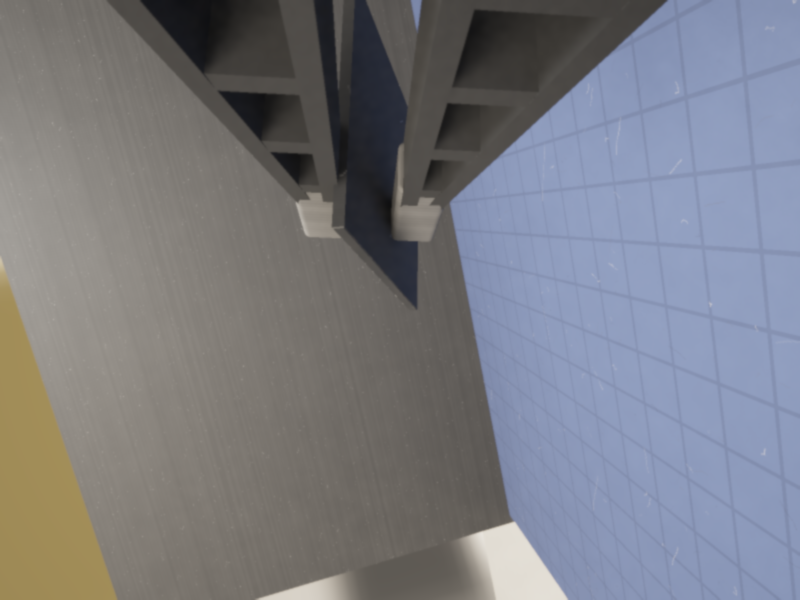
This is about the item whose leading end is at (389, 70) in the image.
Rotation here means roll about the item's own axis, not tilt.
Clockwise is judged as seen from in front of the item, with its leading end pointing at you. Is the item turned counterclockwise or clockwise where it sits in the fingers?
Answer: Clockwise
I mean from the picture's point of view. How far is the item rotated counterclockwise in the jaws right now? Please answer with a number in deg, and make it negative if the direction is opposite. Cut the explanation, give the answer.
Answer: 18
